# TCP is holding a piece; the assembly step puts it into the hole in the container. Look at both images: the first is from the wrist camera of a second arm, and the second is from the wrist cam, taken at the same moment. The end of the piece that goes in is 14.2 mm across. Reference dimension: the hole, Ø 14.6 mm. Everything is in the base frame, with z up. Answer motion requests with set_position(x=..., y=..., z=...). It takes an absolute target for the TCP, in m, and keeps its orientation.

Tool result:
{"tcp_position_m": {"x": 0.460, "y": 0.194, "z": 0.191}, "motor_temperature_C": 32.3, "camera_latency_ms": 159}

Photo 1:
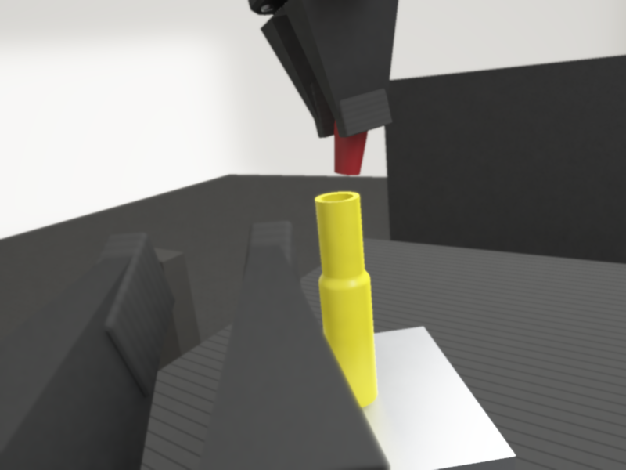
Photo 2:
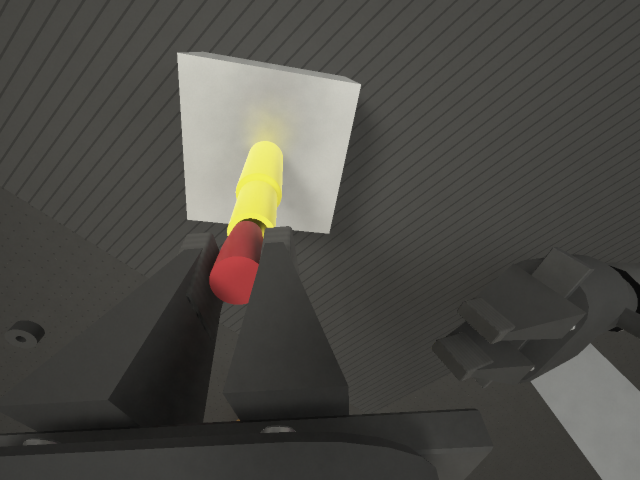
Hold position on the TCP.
set_position(x=0.460, y=0.194, z=0.191)
